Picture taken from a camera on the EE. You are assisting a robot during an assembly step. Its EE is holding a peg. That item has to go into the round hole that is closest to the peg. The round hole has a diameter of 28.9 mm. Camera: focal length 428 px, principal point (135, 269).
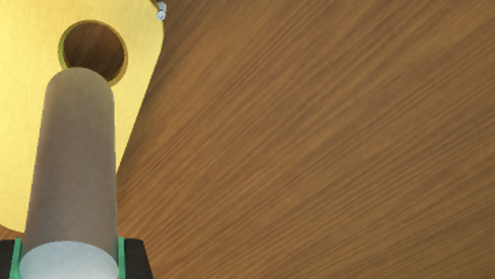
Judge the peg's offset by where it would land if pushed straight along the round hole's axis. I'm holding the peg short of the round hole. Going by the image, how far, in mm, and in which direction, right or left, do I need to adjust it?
2 mm, right
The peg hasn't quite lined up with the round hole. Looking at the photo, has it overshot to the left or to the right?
It has overshot to the left.
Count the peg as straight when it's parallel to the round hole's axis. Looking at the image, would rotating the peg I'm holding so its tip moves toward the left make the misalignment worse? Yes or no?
Yes
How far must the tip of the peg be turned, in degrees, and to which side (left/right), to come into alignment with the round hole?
5 degrees, right
